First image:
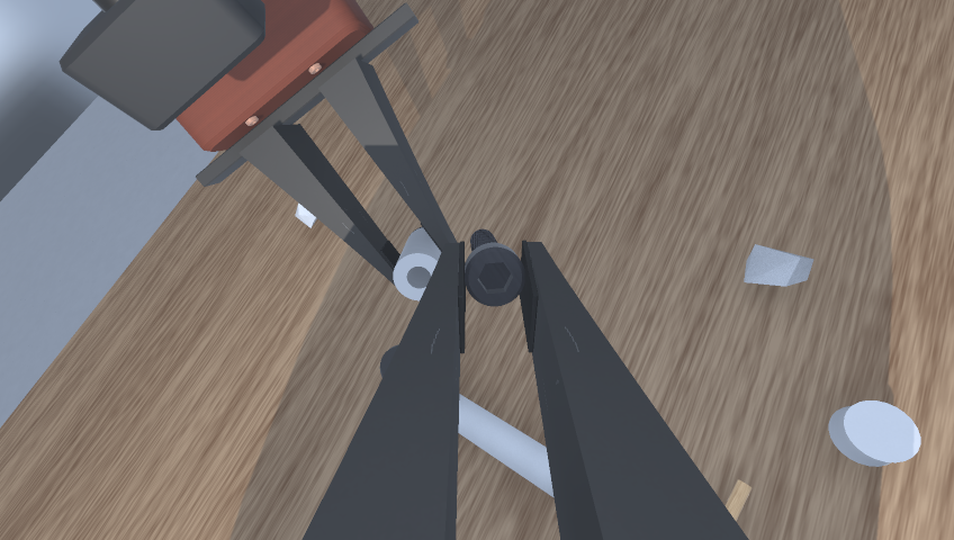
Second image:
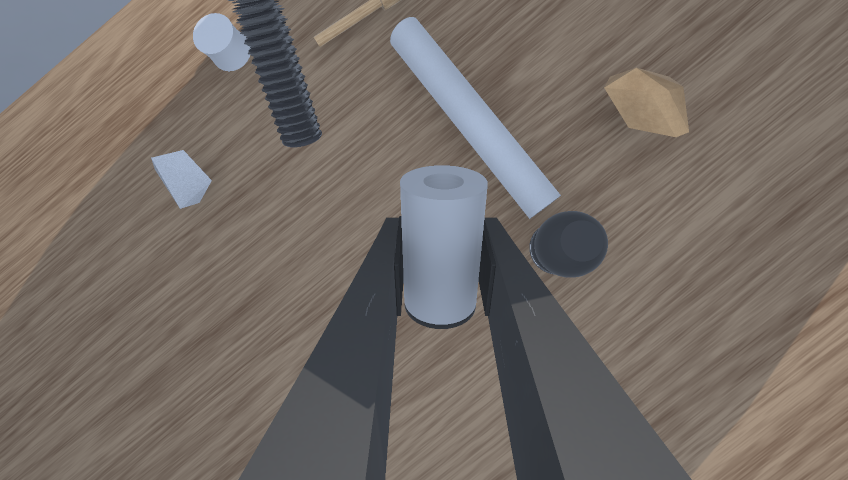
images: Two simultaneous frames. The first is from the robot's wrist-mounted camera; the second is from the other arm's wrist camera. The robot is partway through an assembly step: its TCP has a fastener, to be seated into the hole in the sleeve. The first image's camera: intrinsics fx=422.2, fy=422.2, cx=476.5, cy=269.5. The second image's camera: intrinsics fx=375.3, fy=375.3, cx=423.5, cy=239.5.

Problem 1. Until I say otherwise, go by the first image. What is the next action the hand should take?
Swing the fastener's back end 10° away from the camera, pivoting on its leading end. Move the fastener 24 mm left and 25 mm away from the camera. Then push it straight in.
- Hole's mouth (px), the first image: (418, 277)
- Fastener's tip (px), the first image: (482, 240)
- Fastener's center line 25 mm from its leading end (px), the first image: (486, 251)
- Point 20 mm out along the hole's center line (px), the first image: (413, 297)
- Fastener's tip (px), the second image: (302, 139)
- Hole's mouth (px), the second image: (443, 181)
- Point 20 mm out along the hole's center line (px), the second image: (446, 101)
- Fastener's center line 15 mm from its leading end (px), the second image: (280, 74)
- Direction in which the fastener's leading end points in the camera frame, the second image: [0.12, 0.77, 0.63]
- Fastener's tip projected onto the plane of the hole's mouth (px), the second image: (310, 183)
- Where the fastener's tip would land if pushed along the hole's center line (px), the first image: (481, 232)
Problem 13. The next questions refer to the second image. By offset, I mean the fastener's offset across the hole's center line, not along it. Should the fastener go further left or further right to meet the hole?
right
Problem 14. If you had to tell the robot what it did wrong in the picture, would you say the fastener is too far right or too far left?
I'd say it's too far left.
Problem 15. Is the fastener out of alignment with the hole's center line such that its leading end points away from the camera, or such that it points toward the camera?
Away
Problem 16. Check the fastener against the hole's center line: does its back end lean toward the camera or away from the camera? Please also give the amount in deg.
Toward, 6°
